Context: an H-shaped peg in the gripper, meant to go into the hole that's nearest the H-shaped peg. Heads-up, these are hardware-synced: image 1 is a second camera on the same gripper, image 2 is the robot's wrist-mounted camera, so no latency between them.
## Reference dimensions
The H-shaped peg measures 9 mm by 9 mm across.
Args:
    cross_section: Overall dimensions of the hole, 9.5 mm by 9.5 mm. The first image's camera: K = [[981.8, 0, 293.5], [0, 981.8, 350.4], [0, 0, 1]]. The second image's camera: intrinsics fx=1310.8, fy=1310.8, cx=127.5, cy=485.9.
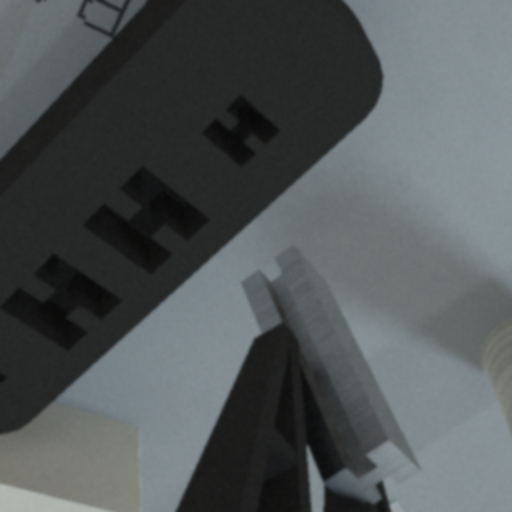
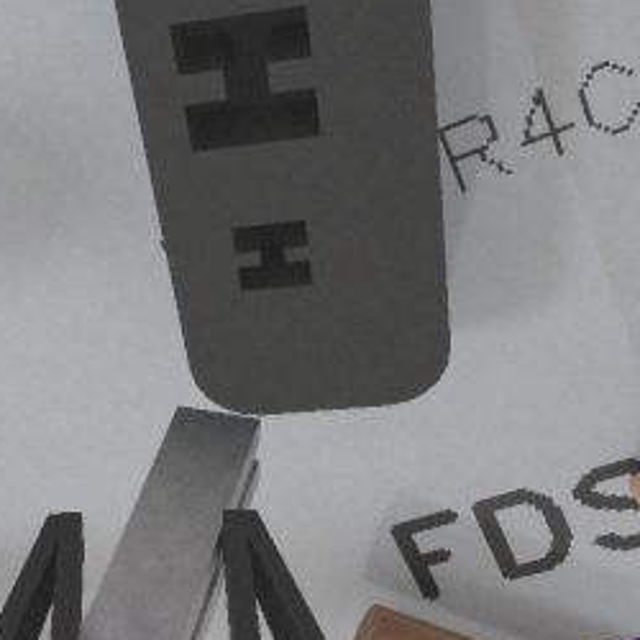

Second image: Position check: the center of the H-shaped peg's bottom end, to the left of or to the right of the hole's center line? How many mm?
left, 3.3 mm
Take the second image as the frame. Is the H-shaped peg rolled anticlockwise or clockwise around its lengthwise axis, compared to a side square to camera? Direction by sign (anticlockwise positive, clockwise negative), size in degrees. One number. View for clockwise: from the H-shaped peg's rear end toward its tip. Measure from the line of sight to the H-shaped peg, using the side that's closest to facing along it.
16
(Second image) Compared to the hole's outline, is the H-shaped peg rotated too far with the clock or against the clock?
with
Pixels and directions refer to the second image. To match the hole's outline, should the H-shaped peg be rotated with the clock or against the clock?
against
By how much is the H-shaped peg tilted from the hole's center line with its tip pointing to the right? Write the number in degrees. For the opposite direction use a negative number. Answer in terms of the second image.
9
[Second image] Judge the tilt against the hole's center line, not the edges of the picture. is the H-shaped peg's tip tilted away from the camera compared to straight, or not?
no
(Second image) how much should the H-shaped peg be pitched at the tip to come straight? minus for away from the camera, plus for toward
-6°
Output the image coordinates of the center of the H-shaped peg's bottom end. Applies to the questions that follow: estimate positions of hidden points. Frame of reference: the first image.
(283, 281)
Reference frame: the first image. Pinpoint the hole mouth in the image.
(241, 132)
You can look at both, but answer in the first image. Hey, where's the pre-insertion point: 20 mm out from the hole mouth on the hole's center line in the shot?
(253, 191)
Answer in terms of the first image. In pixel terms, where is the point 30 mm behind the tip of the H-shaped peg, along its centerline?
(355, 438)
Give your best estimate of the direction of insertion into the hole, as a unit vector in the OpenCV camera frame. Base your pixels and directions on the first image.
[-0.14, -0.63, 0.76]
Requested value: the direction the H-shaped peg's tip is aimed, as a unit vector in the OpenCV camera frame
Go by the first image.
[-0.29, -0.67, 0.68]
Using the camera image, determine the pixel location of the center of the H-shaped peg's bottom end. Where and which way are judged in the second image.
(219, 443)
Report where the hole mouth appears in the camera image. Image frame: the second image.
(272, 257)
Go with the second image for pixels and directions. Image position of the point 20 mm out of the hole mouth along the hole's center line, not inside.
(262, 340)
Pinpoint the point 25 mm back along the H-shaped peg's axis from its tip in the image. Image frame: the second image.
(152, 615)
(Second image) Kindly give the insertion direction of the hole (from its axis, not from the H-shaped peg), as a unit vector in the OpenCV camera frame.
[0.15, -0.63, 0.76]
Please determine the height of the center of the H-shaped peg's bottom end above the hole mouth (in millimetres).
40.5 mm
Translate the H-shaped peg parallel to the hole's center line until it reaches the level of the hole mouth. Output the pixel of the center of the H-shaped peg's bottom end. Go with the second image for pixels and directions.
(247, 257)
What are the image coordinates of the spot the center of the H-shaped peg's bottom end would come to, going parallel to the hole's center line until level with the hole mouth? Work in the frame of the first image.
(252, 145)
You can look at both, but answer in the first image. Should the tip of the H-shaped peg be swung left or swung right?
It should be swung right.
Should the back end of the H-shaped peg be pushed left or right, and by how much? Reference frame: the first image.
Left, 8°
